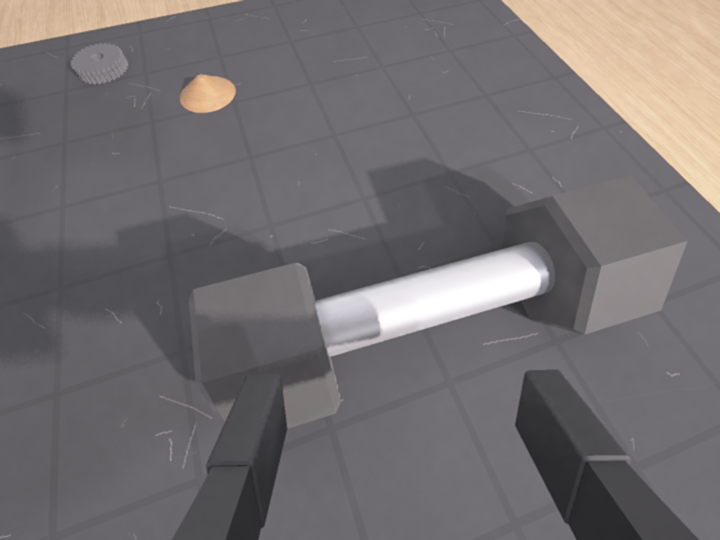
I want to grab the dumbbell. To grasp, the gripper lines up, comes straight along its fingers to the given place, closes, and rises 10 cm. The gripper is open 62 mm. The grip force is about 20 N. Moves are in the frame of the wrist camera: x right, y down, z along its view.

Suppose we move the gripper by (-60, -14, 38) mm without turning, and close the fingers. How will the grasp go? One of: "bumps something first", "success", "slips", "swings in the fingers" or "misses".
bumps something first

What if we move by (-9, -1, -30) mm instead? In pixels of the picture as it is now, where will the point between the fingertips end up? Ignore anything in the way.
(368, 454)

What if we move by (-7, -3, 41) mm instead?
(370, 354)

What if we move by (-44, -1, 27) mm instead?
(262, 369)
